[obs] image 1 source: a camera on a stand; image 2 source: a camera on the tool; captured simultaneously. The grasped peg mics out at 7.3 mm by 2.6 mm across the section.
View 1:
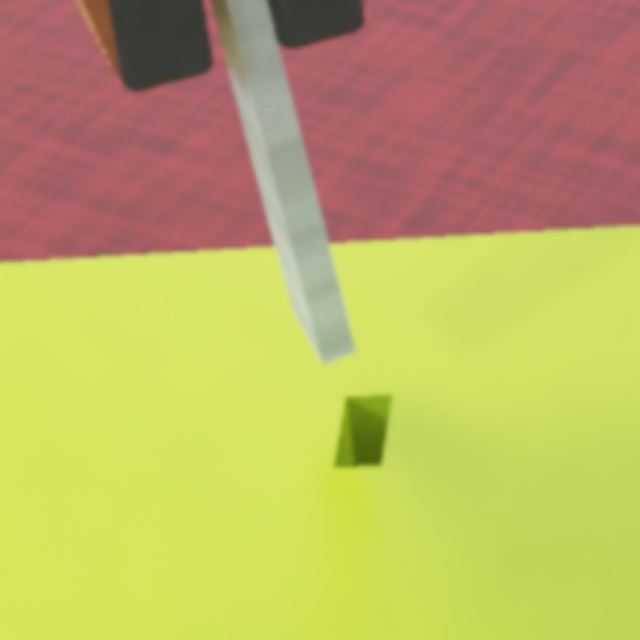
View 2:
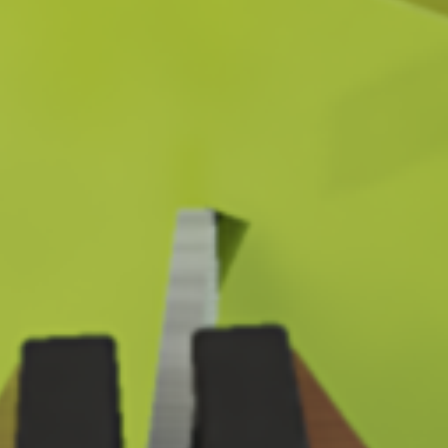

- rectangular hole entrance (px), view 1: (363, 430)
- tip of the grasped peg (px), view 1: (324, 330)
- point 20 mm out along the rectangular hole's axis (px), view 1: (328, 198)
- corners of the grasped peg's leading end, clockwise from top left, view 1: (292, 310), (325, 297), (356, 351), (322, 365)
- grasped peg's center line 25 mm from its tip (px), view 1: (249, 47)
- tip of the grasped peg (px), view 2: (198, 254)
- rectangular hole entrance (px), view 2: (208, 260)
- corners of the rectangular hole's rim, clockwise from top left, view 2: (207, 206), (250, 222), (210, 312), (167, 297)
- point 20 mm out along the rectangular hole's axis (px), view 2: (222, 382)
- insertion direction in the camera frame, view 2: [0.05, -0.39, 0.92]
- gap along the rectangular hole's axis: 6.8 mm
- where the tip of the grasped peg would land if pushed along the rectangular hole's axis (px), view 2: (194, 217)
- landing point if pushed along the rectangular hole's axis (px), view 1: (335, 406)

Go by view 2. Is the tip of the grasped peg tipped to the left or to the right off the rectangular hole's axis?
right

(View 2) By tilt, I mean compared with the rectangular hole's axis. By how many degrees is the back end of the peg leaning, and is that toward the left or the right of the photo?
5°, toward the left.

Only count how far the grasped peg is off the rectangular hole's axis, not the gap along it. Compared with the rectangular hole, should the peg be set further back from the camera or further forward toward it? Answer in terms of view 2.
Further back

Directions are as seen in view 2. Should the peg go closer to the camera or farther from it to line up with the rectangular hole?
Farther

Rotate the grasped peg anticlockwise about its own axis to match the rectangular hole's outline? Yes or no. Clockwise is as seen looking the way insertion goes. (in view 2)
no

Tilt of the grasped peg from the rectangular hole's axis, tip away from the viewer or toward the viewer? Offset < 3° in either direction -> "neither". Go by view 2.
neither

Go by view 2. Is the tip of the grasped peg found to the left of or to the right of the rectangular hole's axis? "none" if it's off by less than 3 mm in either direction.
none

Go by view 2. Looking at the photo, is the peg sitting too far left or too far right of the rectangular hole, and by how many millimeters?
Too far left, 0.8 mm
